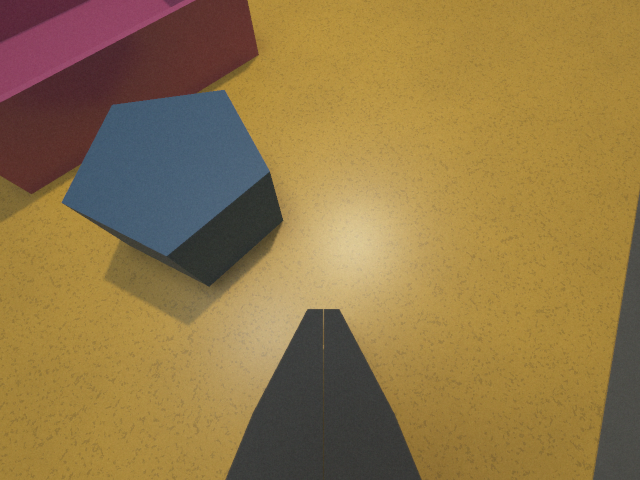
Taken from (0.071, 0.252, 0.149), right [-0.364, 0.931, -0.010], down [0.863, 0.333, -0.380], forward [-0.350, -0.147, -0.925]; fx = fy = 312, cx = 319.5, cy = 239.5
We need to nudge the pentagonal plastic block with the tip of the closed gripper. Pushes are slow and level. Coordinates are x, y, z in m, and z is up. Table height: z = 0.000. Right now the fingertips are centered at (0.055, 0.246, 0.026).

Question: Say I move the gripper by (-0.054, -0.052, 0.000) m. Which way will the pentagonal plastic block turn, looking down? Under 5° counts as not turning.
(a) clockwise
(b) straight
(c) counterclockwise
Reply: c

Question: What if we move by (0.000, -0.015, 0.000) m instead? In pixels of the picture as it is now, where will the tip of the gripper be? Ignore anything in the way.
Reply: (288, 305)

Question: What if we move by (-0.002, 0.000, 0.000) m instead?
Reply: (325, 314)
